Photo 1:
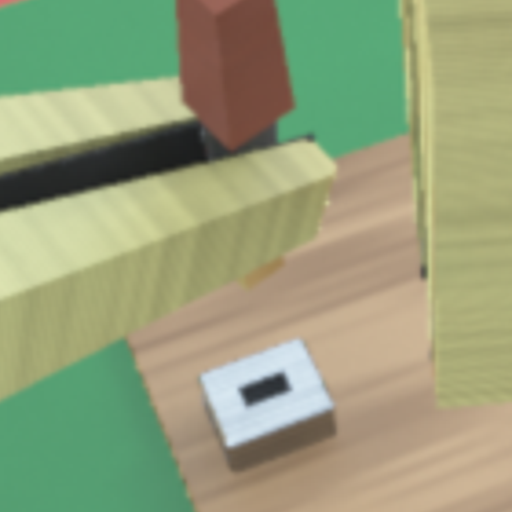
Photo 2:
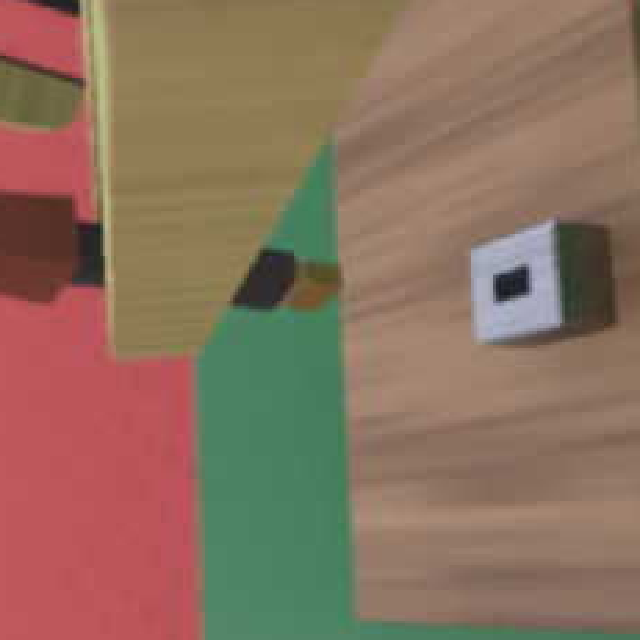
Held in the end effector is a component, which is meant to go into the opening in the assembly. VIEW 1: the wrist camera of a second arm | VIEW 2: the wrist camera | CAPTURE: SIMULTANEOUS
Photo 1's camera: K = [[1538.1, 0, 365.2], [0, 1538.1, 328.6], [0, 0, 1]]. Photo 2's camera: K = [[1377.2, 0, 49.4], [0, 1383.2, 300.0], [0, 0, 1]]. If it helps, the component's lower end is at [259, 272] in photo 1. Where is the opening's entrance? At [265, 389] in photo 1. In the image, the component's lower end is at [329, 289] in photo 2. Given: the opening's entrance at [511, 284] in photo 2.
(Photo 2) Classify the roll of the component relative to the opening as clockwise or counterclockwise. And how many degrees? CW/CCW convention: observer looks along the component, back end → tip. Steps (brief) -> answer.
Across its tip, its midline runs from [327, 278] to [331, 299]
Matched to the opening, that would run from [329, 277] to [329, 300]
So it's rolled about 17° counterclockwise
Answer: 17° counterclockwise
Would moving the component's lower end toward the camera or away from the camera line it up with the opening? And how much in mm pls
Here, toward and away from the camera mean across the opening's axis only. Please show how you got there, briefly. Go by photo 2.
Photo 2: tip at [329, 289], opening at [511, 284]
Photo 1: tip at [259, 272], opening at [265, 389]
Let g be the gap along the axis, d the offset away from photo 2's camera, and s the offset downward in photo 2
s ≈ 1.9 mm
In photo 2 it looks 17.6 mm out along the axis: 0.79 g + 0.61 d = 17.6
In photo 1 it looks 1.4 mm across the axis (right is positive): 1.0 d + 0.02 s = 1.4
Solving: g = 21.2 mm, d = 1.4 mm
Answer: 1.4 mm toward
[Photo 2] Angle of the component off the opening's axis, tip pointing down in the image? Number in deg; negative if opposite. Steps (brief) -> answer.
Tip at [329, 289]
30 mm back along its center line: [53, 250]
If it were straight, that would be at [53, 269]
The difference has a component of 19.3 px up in the image
At about 10.56 px/mm, that's 19.3 / 10.56 = 1.8 mm
Its back end leans asin(1.8 / 30) = 3° that way, so its tip points down in the image
Answer: 3
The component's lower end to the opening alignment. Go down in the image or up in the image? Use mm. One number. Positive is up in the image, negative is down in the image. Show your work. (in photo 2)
Tip at [329, 289], opening at [511, 284]
Gap along the axis ≈ 21.2 mm
Pushed straight in, it lands at [501, 301]
Its miss has a component of 17.7 px down in the image
Scale that way ≈ 9.4 px/mm
Offset = 17.7 / 9.4 = 1.9 mm
Answer: 1.9
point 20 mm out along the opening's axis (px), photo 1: [249, 294]
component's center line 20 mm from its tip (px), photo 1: [245, 163]
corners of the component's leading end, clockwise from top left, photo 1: [233, 278], [270, 252], [284, 266], [246, 292]
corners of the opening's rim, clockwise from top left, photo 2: [492, 275], [529, 263], [531, 293], [494, 304]
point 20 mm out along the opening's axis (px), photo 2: [348, 271]
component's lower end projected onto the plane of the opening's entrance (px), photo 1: [274, 374]
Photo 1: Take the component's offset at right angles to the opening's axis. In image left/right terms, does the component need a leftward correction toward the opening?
Yes
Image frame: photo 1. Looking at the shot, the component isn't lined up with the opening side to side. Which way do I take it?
Left
